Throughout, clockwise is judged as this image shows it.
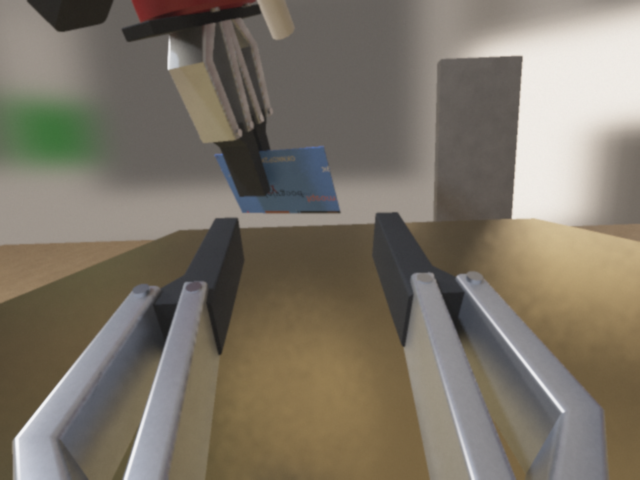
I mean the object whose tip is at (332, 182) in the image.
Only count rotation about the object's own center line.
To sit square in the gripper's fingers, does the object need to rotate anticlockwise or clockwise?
clockwise
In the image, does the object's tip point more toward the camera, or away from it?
toward
